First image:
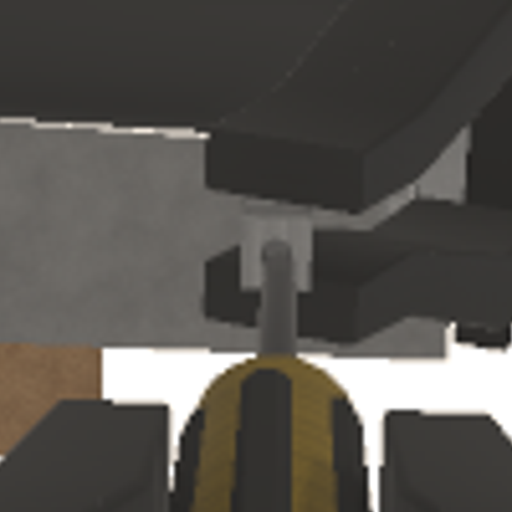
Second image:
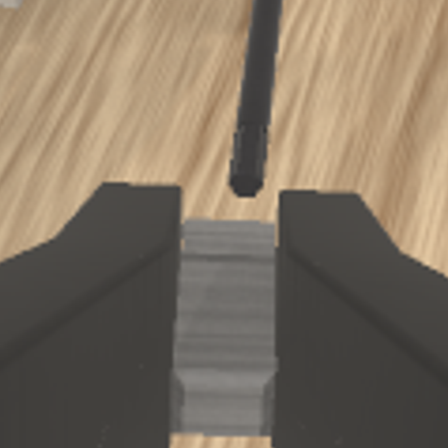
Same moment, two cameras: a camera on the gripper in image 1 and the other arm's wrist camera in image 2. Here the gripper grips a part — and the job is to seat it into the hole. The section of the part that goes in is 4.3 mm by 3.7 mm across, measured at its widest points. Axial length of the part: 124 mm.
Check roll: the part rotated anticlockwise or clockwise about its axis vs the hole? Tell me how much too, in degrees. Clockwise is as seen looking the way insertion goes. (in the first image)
Unclear from this view: probably between 7 degrees clockwise and 23 degrees anticlockwise. A closer look or another angle would help.
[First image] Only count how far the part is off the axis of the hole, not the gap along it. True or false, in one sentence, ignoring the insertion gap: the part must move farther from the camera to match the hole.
True, it must move farther from the camera.
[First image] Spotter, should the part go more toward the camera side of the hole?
No
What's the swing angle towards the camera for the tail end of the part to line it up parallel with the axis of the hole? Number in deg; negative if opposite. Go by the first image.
-3
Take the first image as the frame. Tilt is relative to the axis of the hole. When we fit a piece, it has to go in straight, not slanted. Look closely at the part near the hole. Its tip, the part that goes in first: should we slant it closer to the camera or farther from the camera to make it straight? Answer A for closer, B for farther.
A
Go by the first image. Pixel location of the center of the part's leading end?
(279, 267)
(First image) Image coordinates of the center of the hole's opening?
(276, 254)
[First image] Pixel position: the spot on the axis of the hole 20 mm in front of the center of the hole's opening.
(274, 302)
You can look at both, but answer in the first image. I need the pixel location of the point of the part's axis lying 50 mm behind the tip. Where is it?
(276, 385)
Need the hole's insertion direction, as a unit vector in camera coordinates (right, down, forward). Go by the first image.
[-0.08, -0.39, 0.92]
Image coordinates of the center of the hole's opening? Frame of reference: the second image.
(228, 250)
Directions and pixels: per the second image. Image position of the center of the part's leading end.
(245, 186)
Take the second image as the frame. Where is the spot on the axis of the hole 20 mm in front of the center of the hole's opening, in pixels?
(232, 143)
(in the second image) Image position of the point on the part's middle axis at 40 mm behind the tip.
(266, 10)
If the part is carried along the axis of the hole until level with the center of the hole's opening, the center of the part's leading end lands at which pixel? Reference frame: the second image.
(243, 247)
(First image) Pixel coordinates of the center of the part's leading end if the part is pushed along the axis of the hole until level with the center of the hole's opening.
(280, 242)
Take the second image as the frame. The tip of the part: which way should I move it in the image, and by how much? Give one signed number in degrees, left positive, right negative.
-3°
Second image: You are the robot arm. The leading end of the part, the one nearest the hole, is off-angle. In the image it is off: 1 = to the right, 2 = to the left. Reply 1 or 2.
2
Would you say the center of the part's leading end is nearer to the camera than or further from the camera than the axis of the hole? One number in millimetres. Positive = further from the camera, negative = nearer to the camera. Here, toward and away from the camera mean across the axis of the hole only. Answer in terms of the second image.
-0.5
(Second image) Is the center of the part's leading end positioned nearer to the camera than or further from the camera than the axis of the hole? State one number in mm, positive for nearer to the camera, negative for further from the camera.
0.5
